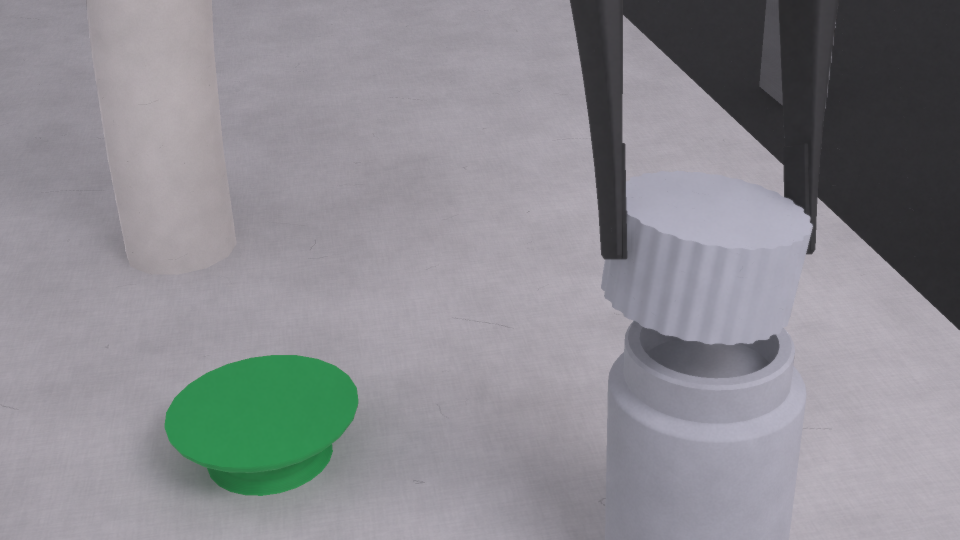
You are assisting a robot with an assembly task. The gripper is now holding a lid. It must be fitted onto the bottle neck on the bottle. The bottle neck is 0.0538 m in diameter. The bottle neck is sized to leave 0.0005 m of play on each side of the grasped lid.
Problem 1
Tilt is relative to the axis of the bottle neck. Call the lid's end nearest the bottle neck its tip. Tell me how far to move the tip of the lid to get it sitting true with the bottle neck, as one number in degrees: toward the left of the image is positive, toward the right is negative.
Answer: -7°
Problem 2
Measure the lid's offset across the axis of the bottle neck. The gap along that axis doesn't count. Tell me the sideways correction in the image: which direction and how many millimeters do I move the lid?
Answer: Right, 5.3 mm
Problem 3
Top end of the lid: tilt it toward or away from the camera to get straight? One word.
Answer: toward
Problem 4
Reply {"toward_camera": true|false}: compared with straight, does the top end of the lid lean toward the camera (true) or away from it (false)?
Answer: {"toward_camera": false}
